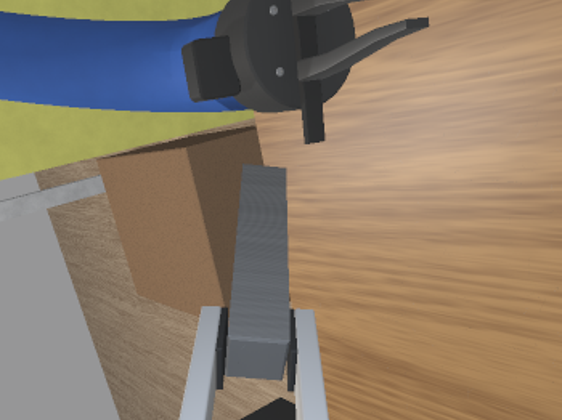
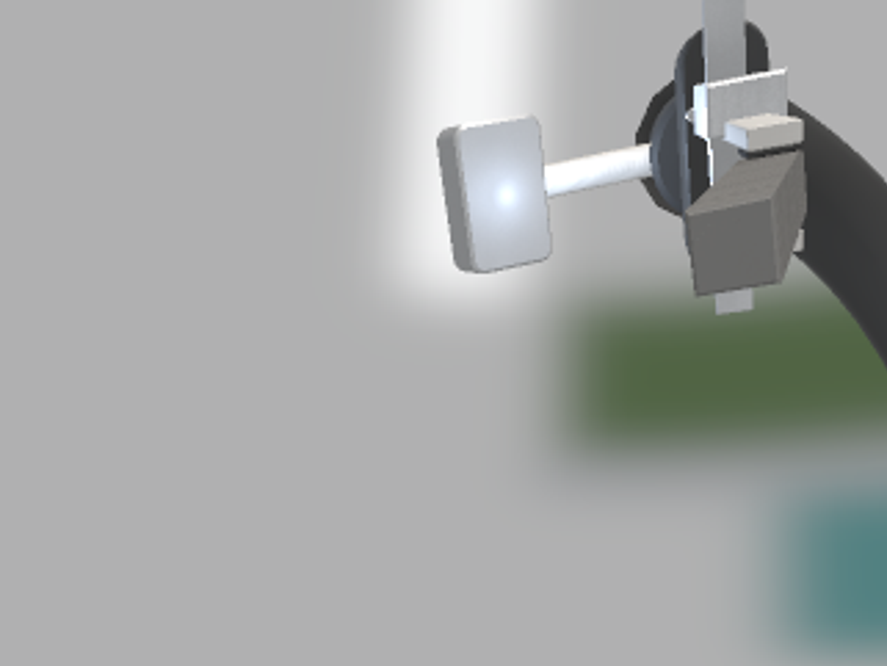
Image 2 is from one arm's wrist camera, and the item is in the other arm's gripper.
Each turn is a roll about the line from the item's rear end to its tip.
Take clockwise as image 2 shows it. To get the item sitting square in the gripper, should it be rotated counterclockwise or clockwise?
Clockwise
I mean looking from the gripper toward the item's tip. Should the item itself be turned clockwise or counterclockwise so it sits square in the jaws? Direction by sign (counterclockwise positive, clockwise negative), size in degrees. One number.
4
